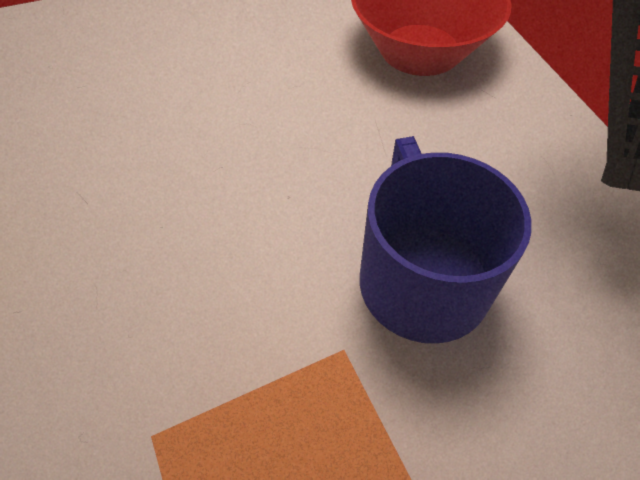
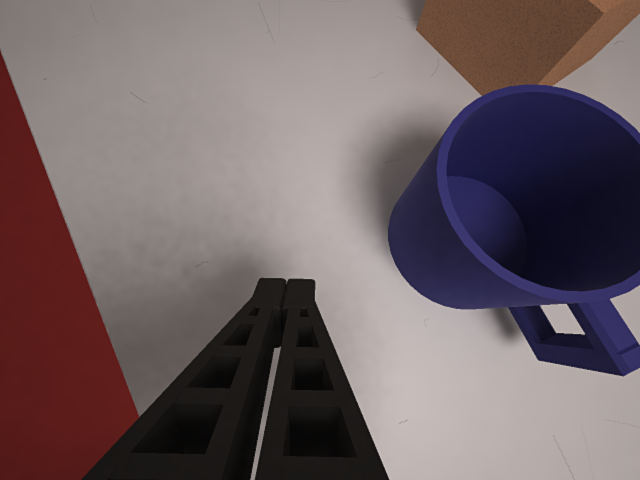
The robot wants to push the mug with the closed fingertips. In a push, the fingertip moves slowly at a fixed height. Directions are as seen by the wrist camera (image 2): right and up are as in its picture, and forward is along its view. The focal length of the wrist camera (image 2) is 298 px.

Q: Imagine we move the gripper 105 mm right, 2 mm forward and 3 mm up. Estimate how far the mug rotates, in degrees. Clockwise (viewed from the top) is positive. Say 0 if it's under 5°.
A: -29
